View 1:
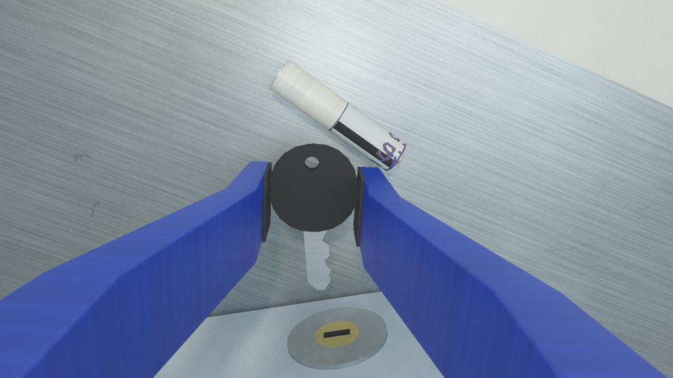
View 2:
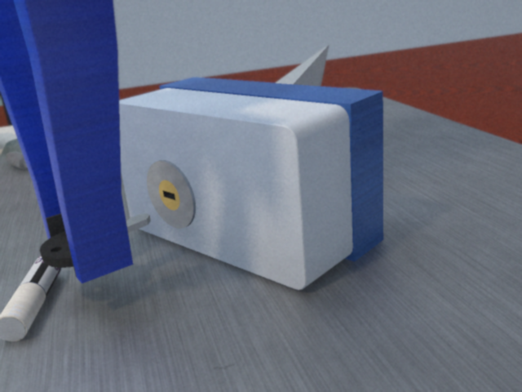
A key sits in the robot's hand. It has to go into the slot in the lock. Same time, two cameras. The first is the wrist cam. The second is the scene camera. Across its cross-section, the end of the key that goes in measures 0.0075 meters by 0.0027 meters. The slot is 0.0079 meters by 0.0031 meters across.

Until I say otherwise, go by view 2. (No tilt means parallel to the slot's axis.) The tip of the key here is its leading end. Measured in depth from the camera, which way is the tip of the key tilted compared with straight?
Toward the camera
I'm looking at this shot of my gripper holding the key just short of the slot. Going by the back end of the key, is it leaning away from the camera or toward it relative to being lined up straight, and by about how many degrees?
Away from the camera, 5°
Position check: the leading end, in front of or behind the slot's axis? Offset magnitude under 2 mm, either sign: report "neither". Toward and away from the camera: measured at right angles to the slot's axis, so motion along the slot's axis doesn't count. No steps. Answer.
neither
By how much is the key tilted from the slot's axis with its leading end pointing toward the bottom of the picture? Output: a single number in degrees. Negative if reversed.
+2
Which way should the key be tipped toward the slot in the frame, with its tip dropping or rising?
rising
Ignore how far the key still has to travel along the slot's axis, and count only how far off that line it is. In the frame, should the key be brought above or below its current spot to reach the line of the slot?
Above
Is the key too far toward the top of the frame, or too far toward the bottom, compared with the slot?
Too far toward the bottom
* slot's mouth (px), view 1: (336, 333)
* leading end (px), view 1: (321, 287)
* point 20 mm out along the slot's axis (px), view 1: (326, 273)
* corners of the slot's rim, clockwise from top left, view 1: (323, 332), (349, 328), (350, 334), (323, 338)
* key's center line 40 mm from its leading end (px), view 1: (311, 157)
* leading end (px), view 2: (148, 217)
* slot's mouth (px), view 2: (169, 195)
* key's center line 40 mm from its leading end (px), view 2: (54, 255)
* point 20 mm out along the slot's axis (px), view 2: (130, 212)
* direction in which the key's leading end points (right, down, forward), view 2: [0.73, -0.32, 0.60]
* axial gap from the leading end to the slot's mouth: 13.6 mm
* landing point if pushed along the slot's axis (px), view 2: (174, 205)
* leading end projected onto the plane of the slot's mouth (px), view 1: (327, 327)
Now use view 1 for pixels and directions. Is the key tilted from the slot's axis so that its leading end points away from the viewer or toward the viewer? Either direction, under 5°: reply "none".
none
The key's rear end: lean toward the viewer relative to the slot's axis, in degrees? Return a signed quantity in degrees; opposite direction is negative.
0
